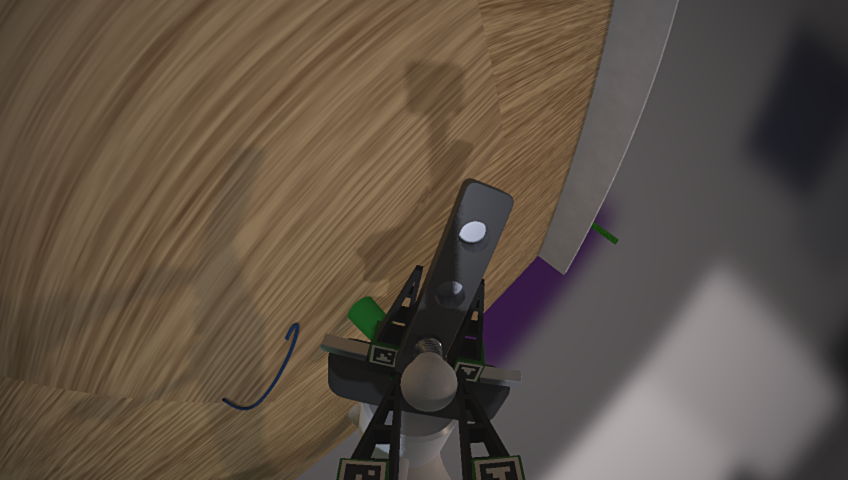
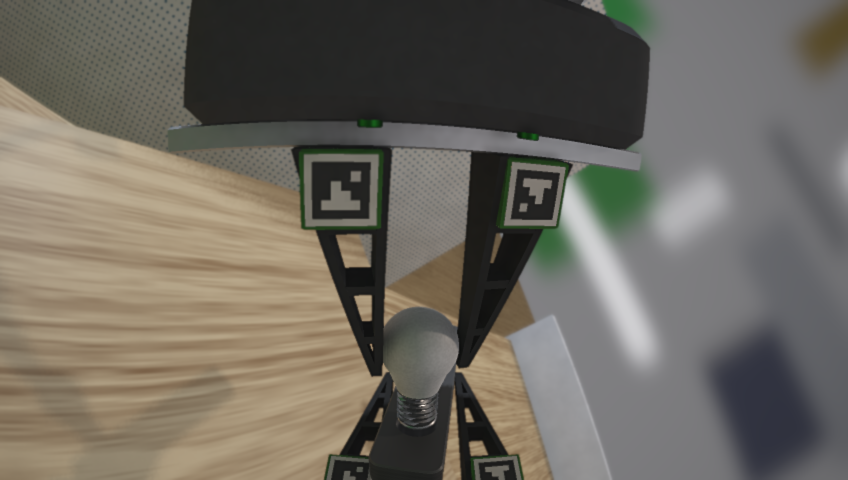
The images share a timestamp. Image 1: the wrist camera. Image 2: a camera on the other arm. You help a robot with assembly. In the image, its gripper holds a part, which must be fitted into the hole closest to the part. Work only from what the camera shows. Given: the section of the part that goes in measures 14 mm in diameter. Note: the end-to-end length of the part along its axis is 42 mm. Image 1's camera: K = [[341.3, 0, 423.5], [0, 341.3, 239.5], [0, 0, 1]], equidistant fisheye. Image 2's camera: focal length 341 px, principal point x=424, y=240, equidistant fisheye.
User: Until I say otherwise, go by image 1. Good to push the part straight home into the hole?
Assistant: Yes. It's lined up and straight, so slide it straight in.
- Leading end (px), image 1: x=428, y=348
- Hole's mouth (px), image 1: x=428, y=345
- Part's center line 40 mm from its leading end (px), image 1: x=429, y=399
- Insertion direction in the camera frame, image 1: [0.00, -0.27, 0.96]
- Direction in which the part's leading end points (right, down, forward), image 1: [0.00, -0.26, 0.97]
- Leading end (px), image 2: x=416, y=417
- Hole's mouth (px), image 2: x=416, y=422
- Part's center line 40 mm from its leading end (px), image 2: x=420, y=315
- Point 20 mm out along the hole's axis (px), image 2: x=418, y=377
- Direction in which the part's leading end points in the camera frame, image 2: [-0.03, 0.98, 0.19]
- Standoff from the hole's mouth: 0.25 cm
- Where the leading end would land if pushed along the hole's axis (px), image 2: x=416, y=422
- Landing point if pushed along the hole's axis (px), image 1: x=428, y=345
